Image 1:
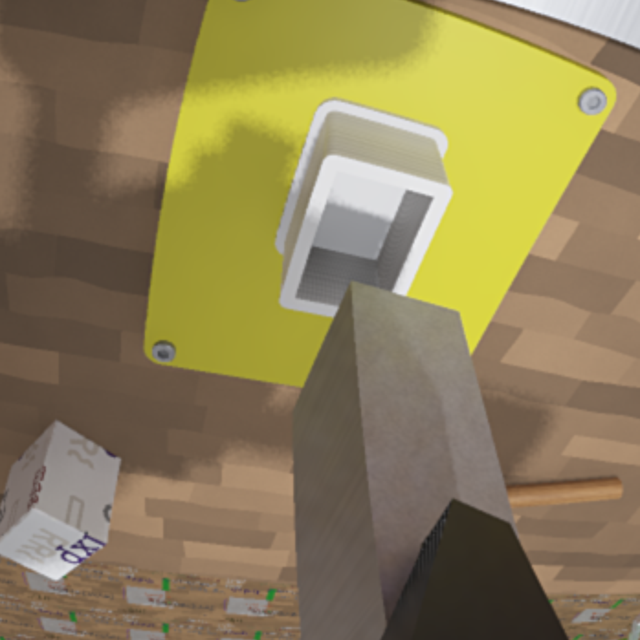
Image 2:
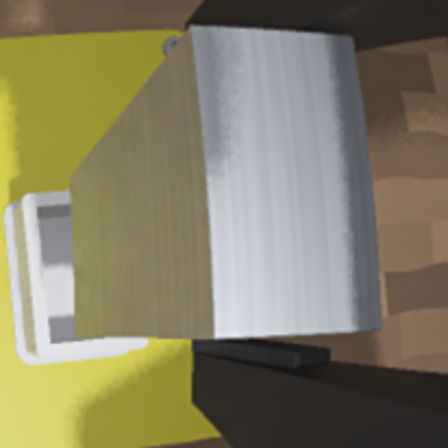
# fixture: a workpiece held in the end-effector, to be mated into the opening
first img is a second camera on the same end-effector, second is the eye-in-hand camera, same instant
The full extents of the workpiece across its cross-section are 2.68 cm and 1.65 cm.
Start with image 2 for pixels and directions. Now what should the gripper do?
Twist the workpiece 4° counterclockwise, as seen from its rear end. Then slide it straight in.
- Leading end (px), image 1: [370, 362]
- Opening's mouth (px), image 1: [360, 248]
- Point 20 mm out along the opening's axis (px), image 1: [366, 317]
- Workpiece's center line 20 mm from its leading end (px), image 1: [382, 469]
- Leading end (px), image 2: [120, 255]
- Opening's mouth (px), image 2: [86, 270]
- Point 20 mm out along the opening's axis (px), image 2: [107, 262]
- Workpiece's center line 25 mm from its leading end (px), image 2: [161, 237]
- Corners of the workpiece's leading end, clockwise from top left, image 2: [69, 177], [162, 176], [169, 334], [74, 337]
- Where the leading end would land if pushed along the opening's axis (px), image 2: [86, 270]
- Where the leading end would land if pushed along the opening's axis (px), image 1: [361, 249]
